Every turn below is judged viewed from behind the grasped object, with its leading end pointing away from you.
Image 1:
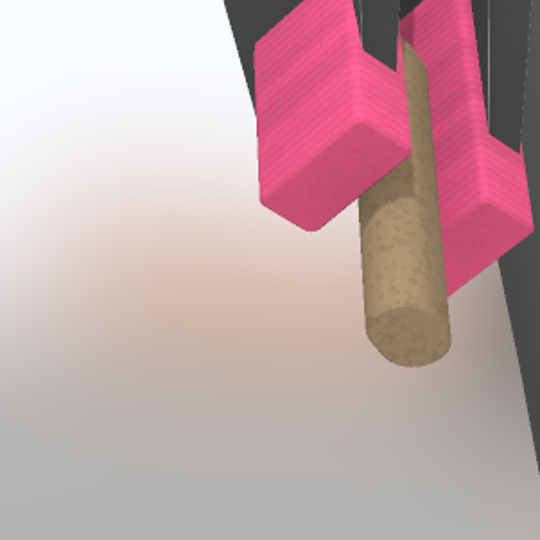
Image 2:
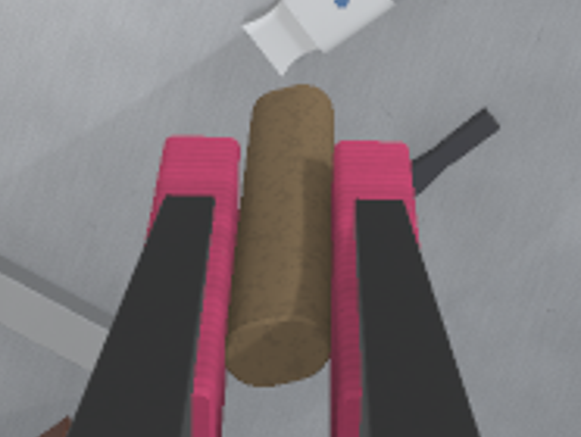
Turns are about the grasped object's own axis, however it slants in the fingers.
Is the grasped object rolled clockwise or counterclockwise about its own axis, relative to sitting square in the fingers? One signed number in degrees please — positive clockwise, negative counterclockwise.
-18
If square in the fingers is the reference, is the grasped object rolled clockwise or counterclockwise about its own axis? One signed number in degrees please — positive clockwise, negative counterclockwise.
-18
